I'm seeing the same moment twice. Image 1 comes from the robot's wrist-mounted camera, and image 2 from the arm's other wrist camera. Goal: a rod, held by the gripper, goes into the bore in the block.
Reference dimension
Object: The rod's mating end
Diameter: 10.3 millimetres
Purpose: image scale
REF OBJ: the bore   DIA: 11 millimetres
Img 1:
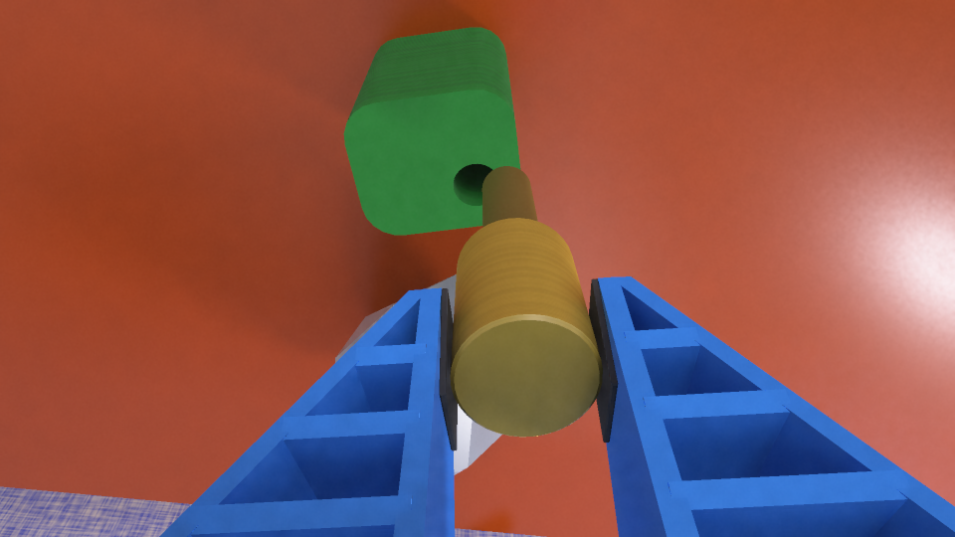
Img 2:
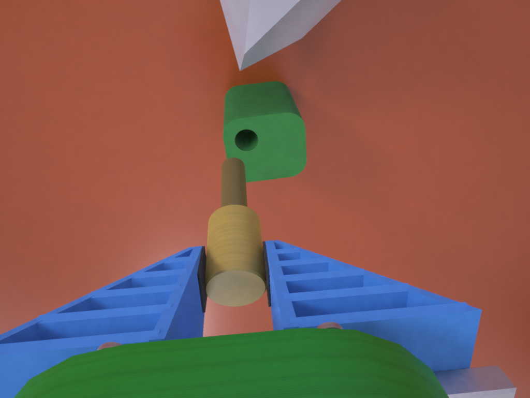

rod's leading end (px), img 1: (506, 189)
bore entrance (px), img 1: (476, 185)
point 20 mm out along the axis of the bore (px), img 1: (476, 229)
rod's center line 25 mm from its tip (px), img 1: (512, 241)
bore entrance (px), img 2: (246, 140)
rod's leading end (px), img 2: (233, 167)
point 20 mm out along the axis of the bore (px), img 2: (248, 160)
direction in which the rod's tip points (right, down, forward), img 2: [-0.08, -0.64, 0.76]
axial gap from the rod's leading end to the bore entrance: 14 mm
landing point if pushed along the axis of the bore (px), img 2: (233, 152)
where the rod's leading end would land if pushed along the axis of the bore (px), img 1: (504, 160)
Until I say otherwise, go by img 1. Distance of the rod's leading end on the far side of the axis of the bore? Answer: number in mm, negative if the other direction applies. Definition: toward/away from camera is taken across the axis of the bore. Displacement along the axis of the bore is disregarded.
-6
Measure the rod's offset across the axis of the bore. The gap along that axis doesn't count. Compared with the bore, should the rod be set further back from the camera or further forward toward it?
Further back
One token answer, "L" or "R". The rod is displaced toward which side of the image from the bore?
R
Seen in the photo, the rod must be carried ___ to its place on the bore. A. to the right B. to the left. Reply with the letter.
B
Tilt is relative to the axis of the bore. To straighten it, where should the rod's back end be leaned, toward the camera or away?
It should be leaned away from the camera.
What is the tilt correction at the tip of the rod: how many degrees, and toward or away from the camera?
6° toward the camera
